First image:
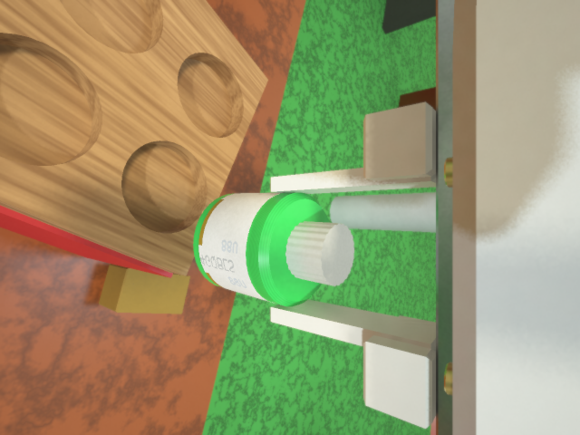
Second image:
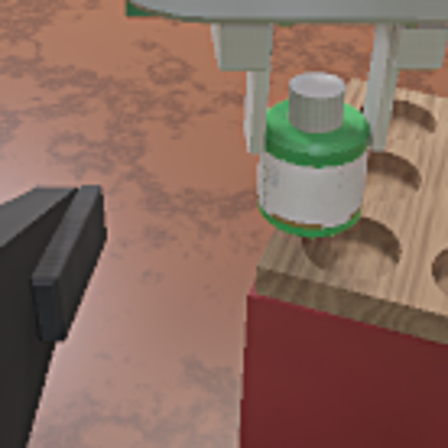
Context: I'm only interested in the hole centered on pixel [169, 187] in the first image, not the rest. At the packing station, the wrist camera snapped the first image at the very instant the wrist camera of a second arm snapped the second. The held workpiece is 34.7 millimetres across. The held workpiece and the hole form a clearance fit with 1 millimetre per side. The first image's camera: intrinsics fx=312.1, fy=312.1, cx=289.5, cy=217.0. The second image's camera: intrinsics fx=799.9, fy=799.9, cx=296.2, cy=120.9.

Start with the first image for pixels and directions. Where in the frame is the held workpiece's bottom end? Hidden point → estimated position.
(231, 240)
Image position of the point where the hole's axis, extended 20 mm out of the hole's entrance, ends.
(199, 184)
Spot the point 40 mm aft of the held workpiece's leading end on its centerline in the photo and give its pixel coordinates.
(319, 251)
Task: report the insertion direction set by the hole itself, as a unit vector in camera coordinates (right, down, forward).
[-0.78, -0.01, 0.62]
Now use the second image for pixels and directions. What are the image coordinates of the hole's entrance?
(352, 245)
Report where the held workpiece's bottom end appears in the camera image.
(309, 209)
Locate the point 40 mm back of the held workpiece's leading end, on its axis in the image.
(316, 104)
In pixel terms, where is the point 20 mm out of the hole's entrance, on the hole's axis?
(358, 201)
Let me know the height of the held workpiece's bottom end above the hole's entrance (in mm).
25.7 mm
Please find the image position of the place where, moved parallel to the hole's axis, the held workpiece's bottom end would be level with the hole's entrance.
(303, 267)
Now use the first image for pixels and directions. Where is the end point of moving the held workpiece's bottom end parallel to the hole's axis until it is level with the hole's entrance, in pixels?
(190, 236)
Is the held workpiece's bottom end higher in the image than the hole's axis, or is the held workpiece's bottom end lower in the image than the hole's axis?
lower
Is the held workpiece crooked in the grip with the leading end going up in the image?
yes
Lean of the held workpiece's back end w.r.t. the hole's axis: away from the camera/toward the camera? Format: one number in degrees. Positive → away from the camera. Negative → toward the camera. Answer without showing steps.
-2
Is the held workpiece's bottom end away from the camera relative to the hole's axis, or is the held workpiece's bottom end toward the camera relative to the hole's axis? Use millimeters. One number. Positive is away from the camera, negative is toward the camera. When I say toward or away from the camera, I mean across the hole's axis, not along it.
9.8
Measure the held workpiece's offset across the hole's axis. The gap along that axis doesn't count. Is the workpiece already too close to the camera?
No
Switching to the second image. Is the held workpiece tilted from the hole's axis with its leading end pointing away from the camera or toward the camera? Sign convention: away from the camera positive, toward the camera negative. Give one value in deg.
-2
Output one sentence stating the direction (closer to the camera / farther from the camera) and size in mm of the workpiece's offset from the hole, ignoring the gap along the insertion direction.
The workpiece is 15.6 mm closer to the camera.
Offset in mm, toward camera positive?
15.6 mm
